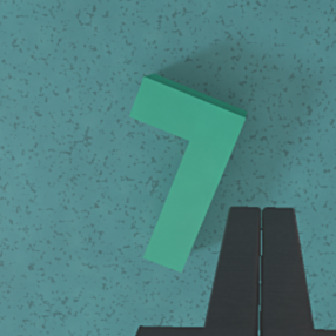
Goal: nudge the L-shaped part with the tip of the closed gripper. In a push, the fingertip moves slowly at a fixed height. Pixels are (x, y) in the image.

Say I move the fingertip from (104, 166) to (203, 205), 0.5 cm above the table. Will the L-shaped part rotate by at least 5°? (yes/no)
yes

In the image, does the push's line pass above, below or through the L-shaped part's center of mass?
Below it

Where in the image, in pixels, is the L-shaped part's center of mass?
(189, 163)
